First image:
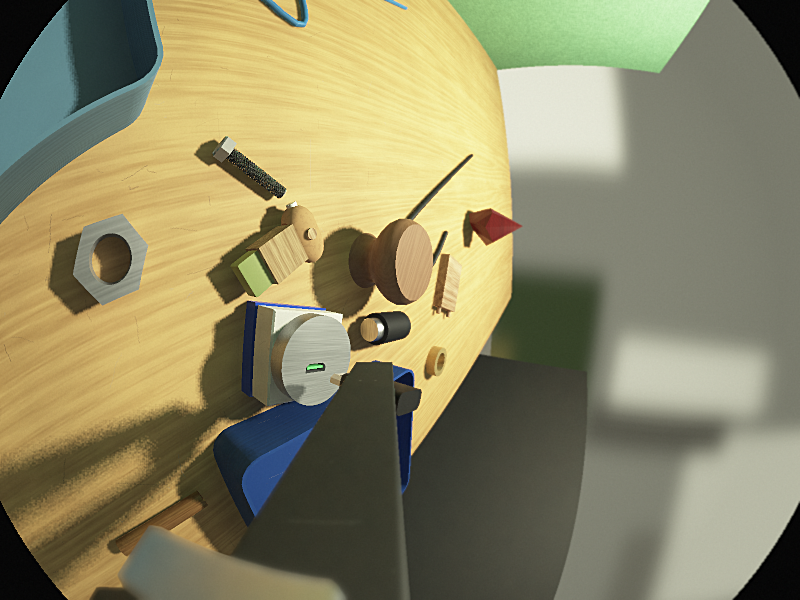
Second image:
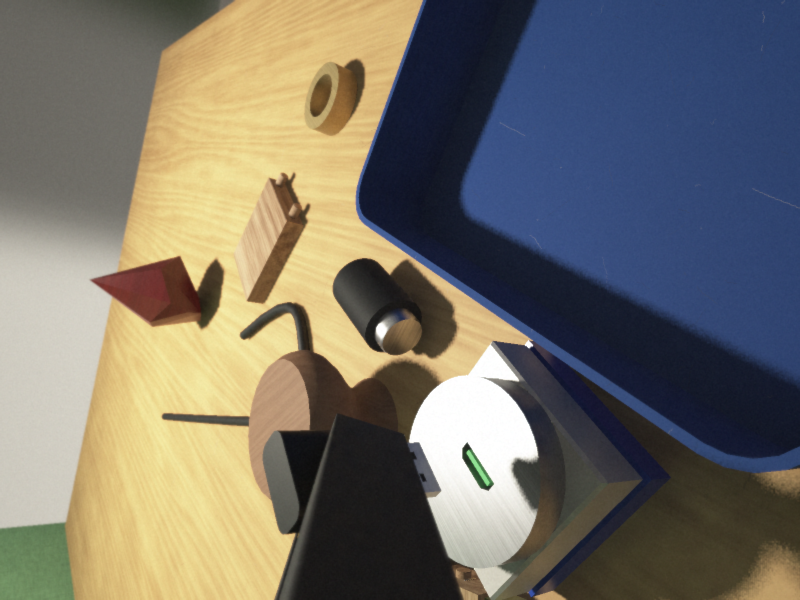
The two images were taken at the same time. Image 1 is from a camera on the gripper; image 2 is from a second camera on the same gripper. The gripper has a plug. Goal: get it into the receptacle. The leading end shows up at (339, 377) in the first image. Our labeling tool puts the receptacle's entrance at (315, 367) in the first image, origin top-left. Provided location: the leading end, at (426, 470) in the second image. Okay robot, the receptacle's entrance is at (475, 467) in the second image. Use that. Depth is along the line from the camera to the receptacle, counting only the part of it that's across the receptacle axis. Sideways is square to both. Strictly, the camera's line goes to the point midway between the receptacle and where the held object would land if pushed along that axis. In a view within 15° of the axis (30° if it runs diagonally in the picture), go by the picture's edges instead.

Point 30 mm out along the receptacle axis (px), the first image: (357, 383)
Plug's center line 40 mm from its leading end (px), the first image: (408, 401)
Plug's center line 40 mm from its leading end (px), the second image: (282, 480)
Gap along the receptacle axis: 18.1 mm
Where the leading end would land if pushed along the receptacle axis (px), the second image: (475, 467)
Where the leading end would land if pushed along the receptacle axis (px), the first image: (315, 367)
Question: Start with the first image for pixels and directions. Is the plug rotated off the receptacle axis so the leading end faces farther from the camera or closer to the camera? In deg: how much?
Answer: 0 degrees
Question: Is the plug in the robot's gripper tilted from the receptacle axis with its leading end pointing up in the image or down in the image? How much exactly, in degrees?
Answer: 0 degrees
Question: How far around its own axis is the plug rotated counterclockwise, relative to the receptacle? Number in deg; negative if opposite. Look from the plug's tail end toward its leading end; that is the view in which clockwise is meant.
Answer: -6
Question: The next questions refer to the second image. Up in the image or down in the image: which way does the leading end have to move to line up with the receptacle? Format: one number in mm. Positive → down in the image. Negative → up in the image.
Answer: 0.1
